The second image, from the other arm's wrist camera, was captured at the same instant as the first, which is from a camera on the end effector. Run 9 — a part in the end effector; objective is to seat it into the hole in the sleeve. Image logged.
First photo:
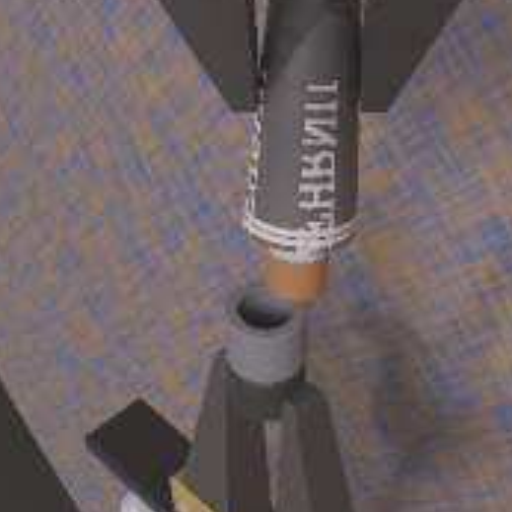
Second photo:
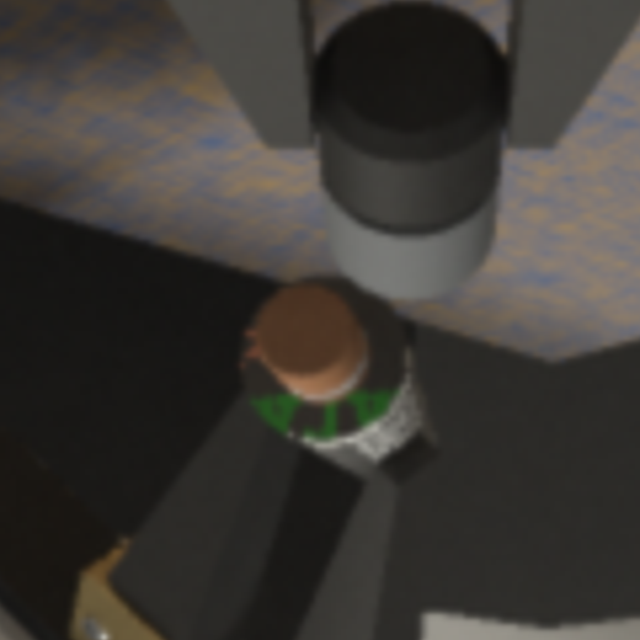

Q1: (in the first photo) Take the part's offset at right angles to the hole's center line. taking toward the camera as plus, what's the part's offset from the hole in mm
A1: +9 mm

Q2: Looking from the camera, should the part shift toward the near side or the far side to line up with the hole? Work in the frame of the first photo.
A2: Far side

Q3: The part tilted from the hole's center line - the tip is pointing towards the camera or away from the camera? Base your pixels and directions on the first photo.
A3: Towards

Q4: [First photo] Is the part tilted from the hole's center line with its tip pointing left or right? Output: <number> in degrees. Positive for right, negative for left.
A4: -2

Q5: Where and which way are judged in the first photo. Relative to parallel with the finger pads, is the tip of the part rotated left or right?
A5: Left

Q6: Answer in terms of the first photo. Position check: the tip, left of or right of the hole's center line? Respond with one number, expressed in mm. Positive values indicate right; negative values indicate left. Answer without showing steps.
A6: +5

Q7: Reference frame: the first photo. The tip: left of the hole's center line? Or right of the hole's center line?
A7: Right
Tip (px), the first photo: (296, 285)
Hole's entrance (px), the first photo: (266, 307)
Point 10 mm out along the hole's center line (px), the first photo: (265, 264)
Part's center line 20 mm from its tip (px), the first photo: (303, 164)
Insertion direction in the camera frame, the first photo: [-0.05, 0.73, 0.68]
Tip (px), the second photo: (303, 331)
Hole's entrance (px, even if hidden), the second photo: (410, 225)
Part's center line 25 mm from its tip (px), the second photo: (348, 388)
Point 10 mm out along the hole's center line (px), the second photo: (410, 278)
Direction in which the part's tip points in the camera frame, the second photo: [-0.09, -0.19, -0.98]
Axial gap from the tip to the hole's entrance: 14 mm
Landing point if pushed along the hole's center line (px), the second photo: (293, 259)
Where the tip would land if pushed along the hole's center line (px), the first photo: (294, 347)

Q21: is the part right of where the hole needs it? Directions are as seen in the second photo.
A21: no

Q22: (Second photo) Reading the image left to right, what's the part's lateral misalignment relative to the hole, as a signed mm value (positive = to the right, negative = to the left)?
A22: -10 mm
